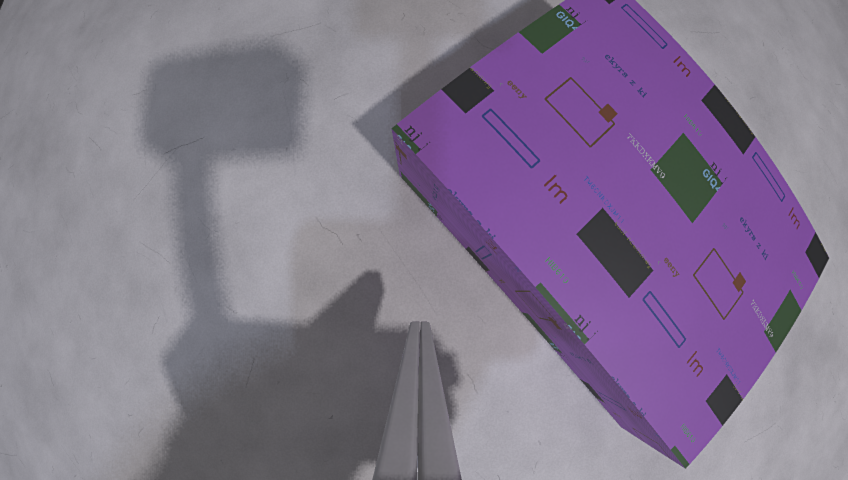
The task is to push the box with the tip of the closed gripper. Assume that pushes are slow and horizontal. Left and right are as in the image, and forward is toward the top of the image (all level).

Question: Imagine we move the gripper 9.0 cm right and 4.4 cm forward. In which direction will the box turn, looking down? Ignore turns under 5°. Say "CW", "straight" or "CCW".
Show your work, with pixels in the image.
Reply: The push goes from (419, 328) to (671, 194).
In the image, it goes mostly right.
The center of mass is at (633, 214). Projected to the push's height, it's at (660, 204).
The push's line passes through the center of mass.
Pushing right, through the center of mass, slides it with almost no turn.
Answer: straight
